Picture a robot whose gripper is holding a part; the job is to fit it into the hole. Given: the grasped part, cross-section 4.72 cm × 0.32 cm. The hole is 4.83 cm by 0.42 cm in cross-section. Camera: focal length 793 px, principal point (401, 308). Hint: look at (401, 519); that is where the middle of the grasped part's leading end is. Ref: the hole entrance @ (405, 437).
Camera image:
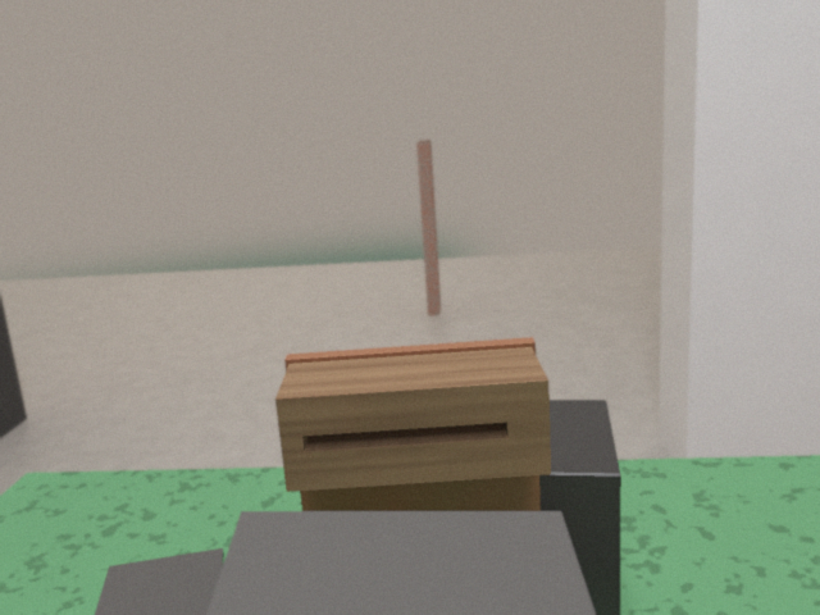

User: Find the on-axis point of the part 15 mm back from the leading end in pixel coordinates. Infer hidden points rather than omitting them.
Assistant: (401, 586)
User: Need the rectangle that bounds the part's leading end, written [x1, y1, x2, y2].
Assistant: [241, 510, 560, 528]
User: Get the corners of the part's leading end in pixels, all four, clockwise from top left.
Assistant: (241, 510), (560, 510), (559, 528), (242, 528)
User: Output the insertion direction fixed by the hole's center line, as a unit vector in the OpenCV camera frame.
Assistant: [0.00, -0.27, 0.96]
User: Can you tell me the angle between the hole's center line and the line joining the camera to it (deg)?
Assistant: 25°
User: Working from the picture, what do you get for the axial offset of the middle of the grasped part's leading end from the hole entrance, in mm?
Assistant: 66.7 mm
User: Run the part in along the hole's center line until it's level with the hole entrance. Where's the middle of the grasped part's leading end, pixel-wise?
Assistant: (400, 368)
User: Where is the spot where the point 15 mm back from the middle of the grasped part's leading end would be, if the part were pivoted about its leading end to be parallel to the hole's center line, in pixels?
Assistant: (401, 579)
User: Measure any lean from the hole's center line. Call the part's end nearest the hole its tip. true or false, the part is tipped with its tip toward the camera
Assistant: true
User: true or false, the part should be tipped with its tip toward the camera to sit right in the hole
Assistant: false
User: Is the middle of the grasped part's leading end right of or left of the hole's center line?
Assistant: left
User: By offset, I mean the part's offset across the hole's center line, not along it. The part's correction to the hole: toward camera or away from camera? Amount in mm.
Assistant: Away from camera, 17.3 mm.
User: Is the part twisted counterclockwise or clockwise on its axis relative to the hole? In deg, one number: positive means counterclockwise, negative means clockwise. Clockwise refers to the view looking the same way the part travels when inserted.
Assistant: -4
